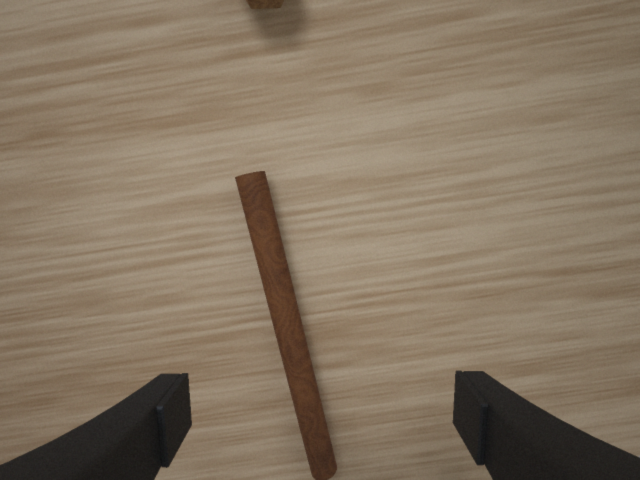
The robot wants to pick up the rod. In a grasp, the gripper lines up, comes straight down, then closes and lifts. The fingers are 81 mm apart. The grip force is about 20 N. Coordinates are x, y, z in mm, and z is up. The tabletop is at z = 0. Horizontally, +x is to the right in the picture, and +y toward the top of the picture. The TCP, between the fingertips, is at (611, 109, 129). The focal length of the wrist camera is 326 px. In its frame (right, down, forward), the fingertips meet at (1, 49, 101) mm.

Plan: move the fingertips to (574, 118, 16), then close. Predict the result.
It slips out of the fingers as they lift.

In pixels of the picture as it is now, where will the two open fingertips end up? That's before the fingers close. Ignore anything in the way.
(202, 277) and (327, 276)

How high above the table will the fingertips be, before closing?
16 mm

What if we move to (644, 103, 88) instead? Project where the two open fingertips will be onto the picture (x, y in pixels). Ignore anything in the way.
(303, 353) and (489, 352)
